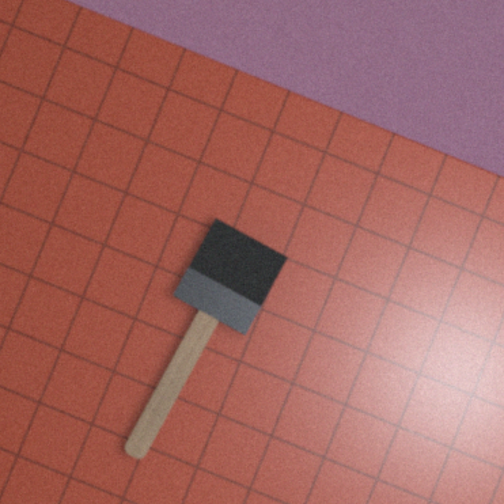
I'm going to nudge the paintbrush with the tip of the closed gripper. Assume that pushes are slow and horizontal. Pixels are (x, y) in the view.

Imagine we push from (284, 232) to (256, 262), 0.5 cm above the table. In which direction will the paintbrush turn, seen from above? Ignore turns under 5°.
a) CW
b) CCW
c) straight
c
